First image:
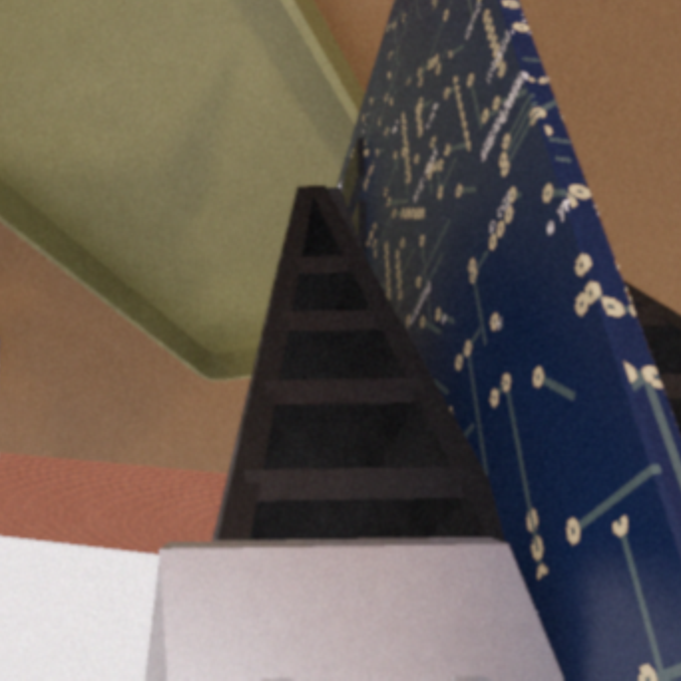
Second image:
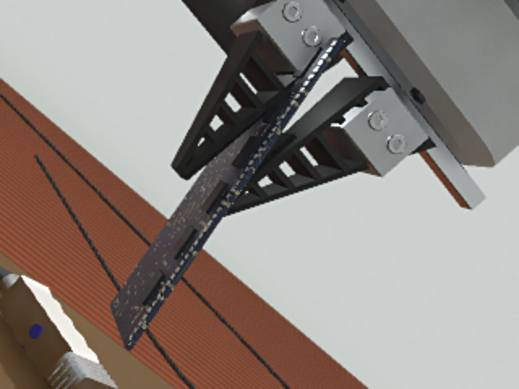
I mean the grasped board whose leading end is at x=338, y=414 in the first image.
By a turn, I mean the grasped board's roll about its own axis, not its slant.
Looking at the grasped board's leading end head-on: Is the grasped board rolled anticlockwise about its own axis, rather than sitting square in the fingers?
Yes
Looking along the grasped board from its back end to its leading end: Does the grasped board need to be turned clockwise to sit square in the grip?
No
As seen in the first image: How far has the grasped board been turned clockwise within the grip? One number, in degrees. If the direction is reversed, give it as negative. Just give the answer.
15
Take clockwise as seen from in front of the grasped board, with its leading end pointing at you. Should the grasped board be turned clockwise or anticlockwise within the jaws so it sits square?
Clockwise
